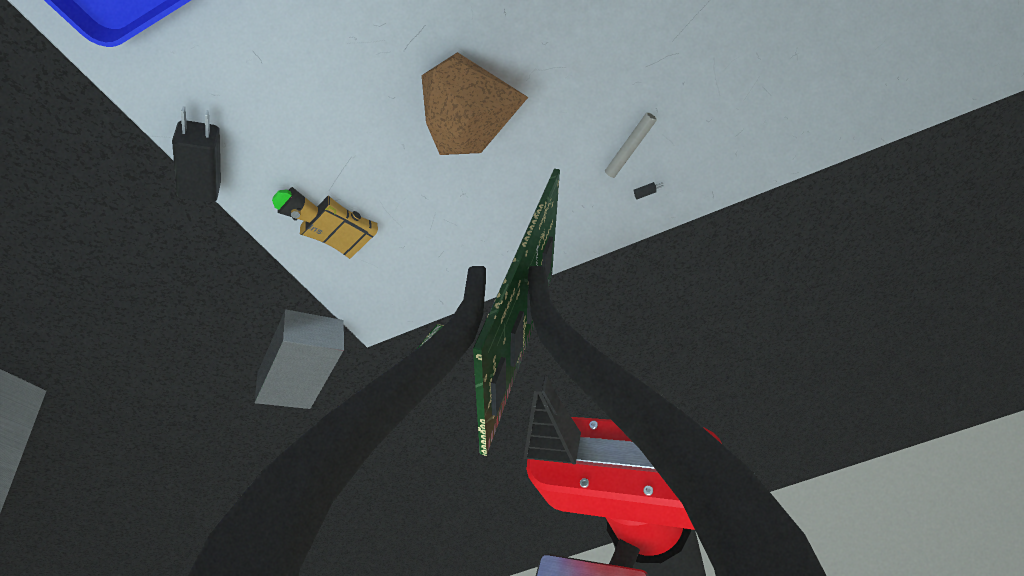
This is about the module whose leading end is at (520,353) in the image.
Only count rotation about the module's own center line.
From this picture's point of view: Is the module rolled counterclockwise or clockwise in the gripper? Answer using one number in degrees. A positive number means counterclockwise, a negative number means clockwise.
-17
